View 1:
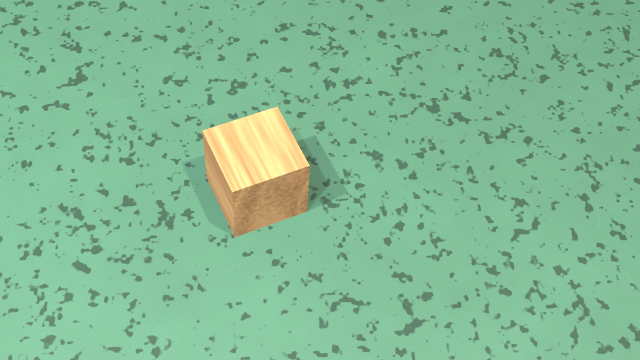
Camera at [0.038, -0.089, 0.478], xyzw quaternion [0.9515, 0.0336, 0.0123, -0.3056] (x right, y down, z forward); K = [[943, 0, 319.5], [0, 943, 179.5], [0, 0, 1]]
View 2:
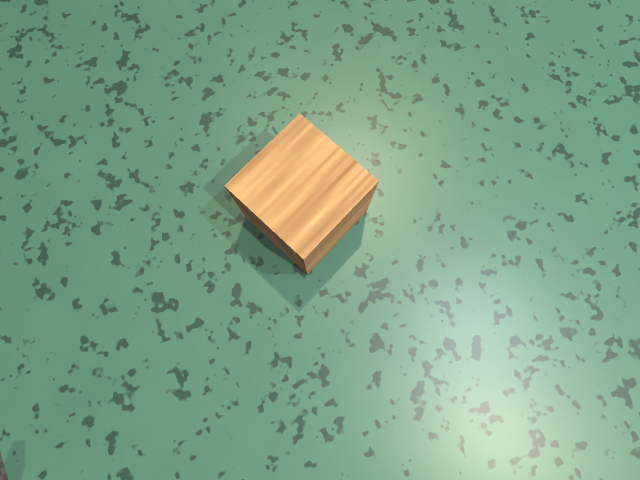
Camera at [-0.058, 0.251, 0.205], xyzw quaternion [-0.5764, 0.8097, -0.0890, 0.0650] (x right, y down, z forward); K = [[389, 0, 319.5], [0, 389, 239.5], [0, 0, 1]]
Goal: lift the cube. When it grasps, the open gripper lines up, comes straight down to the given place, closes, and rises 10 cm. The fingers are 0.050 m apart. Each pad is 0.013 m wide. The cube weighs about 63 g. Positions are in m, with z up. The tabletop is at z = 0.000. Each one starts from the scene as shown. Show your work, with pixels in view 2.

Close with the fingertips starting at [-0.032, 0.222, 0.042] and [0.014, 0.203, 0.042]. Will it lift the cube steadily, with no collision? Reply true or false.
Open fingertips: [365, 245] and [369, 138]
Their height above the table: 0.042 m
Way in: clear.
The fingers overlap it by 0.005 m from their tips.
They meet a corner or a slope.
That's too steep for friction to hold.
Answer: false

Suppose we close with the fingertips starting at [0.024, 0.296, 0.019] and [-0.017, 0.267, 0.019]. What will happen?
Open fingertips: [182, 197] and [260, 255]
Their height above the table: 0.019 m
Way in: clear.
Between the pads: nothing. They close 0.004 m to the side of it.
Answer: The fingers miss it, and close on air.
